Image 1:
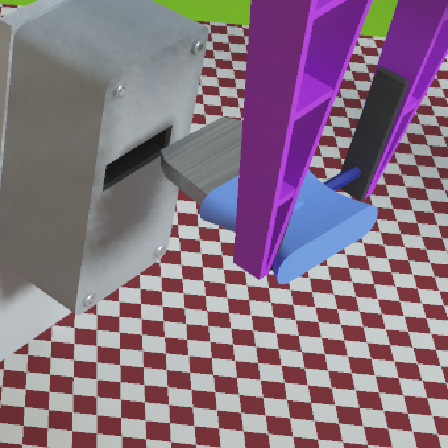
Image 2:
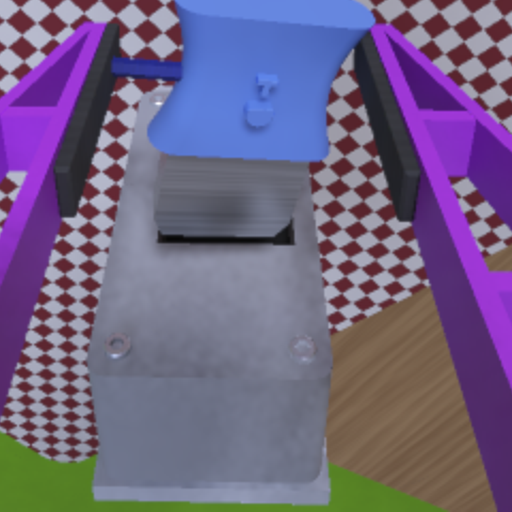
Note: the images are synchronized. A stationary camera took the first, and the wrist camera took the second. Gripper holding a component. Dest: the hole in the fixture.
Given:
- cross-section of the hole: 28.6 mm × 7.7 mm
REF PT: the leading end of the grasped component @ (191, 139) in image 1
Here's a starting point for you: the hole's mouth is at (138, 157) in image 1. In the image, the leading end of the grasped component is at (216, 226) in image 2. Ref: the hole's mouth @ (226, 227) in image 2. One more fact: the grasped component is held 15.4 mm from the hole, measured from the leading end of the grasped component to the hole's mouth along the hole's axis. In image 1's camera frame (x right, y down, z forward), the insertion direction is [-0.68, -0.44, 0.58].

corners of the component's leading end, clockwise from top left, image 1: (160, 150), (222, 116), (221, 129), (160, 163)
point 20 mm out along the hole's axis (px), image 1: (193, 190)
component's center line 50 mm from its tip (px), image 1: (324, 241)
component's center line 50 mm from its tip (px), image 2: (274, 11)
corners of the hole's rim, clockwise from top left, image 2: (164, 214), (288, 215), (290, 241), (161, 239)
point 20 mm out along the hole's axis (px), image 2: (225, 159)
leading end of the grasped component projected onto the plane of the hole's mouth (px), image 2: (217, 279)
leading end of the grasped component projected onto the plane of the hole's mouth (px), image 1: (148, 115)
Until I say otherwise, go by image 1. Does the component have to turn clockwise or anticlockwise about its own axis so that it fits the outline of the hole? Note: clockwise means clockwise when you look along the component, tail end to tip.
clockwise
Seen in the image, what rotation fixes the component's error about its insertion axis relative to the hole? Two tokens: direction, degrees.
clockwise 9.9
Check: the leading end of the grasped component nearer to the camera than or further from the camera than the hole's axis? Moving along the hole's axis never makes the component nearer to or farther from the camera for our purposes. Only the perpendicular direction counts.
nearer
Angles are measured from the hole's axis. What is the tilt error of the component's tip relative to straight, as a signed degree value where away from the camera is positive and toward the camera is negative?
+8.8°
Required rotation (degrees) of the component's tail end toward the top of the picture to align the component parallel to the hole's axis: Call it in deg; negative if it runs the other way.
7.3
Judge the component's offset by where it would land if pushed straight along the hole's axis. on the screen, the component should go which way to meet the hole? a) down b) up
a
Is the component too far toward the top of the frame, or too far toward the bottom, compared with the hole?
Too far toward the top
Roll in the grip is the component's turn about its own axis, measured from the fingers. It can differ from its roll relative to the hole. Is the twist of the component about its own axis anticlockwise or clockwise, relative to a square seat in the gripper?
anticlockwise
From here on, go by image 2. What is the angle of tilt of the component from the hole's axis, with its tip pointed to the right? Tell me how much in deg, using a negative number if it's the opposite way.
-11.4
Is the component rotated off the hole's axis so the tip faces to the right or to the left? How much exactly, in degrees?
left, 11.4 degrees
